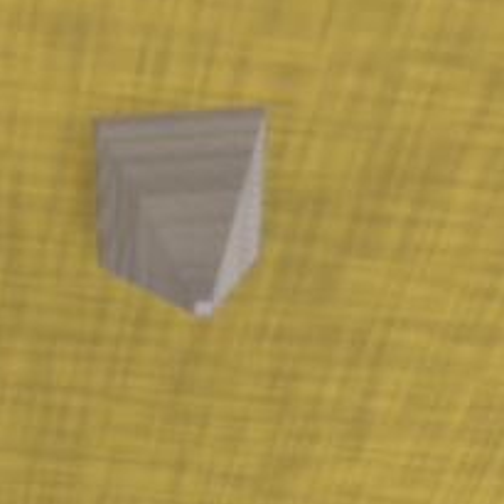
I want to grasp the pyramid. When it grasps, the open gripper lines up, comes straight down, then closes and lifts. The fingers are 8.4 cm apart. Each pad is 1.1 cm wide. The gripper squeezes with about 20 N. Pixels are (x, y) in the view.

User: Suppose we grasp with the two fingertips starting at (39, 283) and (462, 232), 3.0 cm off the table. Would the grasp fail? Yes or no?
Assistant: No
